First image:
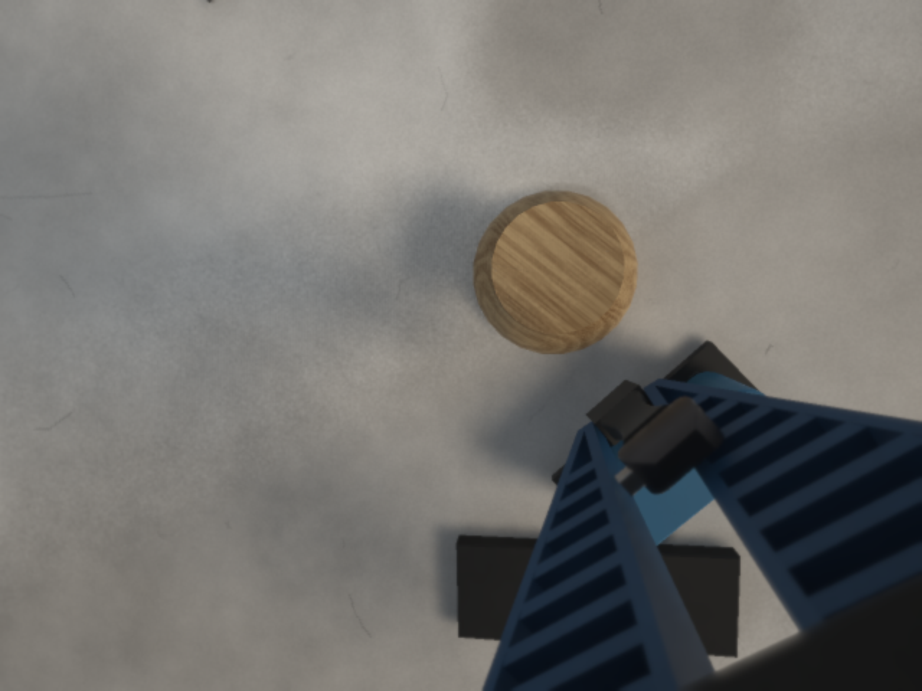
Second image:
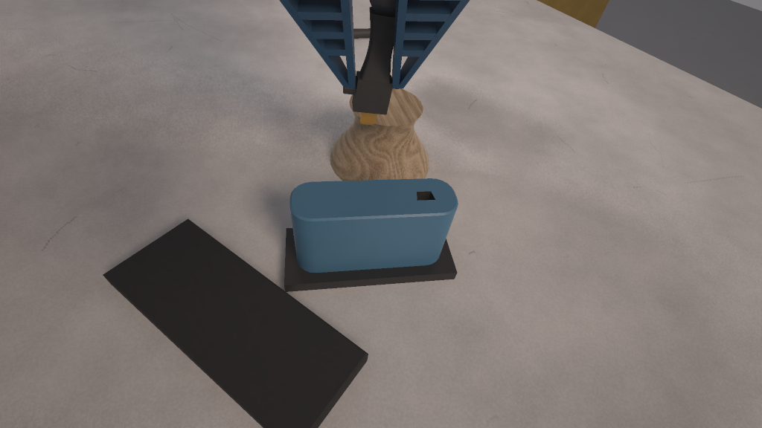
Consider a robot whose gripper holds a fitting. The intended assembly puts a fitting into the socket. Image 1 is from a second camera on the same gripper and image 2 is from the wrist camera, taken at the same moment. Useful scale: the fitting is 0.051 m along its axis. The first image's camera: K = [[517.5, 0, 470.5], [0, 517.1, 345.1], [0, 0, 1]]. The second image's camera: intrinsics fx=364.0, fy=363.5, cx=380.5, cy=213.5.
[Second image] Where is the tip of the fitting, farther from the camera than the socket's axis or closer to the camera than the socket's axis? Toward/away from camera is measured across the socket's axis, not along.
Farther
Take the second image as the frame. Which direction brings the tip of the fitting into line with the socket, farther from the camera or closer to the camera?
Closer
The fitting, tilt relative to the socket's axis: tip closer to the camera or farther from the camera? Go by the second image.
Closer
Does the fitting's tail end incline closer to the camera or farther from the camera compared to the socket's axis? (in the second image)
Farther
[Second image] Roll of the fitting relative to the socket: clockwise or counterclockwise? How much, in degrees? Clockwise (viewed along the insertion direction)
Clockwise, 1°
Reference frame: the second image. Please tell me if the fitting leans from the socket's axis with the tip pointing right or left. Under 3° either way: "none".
Left
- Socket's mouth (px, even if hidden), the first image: [739, 435]
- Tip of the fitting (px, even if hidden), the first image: [609, 403]
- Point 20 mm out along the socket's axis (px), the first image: [777, 461]
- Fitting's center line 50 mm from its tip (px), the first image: [683, 455]
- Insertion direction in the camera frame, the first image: [0.13, -0.10, 0.99]
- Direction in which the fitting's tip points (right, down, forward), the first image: [0.07, -0.03, 1.00]
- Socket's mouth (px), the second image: [425, 195]
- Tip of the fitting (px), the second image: [366, 122]
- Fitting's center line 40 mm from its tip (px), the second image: [389, 1]
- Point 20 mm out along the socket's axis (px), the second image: [437, 147]
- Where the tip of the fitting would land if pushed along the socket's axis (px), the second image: [364, 143]
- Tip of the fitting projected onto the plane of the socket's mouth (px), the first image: [604, 395]
